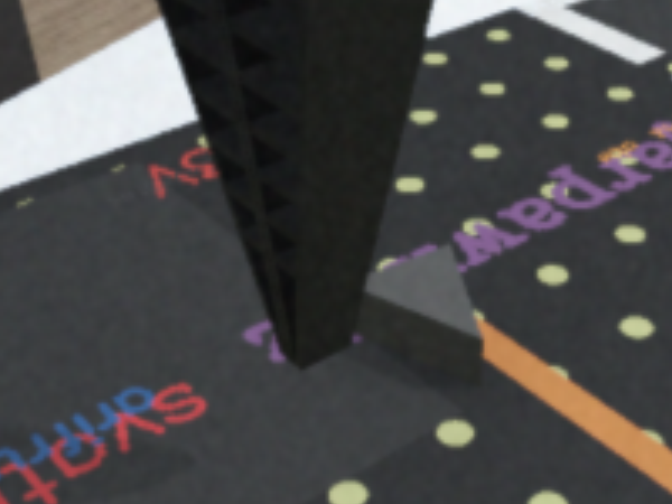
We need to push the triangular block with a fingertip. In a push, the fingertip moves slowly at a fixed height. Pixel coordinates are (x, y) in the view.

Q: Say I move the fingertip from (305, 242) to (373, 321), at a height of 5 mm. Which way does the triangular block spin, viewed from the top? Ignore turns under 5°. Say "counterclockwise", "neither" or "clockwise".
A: counterclockwise
